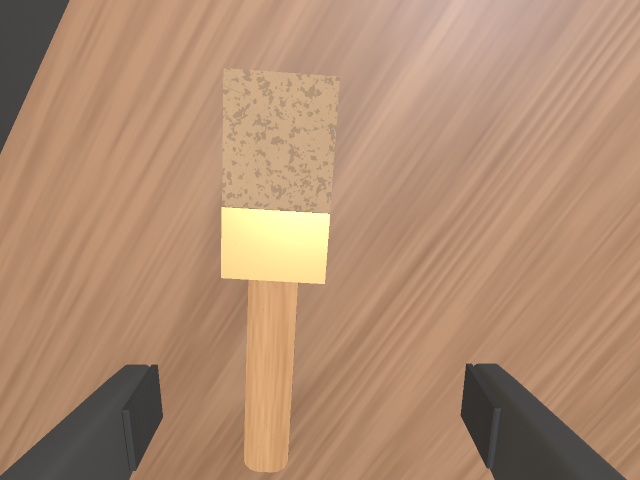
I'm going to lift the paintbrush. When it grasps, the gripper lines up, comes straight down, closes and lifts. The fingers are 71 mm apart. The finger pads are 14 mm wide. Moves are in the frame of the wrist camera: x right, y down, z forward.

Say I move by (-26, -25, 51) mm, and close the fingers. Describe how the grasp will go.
The fingers miss it, and close on air.

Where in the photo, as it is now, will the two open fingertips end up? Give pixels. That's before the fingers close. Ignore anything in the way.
(139, 268) and (342, 269)

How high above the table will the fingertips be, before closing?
16 mm

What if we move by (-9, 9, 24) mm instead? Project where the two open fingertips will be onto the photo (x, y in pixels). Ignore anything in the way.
(160, 391) and (404, 390)

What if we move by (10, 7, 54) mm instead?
(242, 359) and (440, 358)

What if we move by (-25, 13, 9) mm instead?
(76, 429) and (355, 427)

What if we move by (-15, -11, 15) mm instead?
(123, 331) and (387, 331)

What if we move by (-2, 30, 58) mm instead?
(211, 418) and (405, 417)

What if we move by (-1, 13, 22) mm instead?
(184, 411) and (432, 409)

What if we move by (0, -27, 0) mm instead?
(160, 273) and (462, 273)

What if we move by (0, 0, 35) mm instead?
(200, 352) and (427, 352)
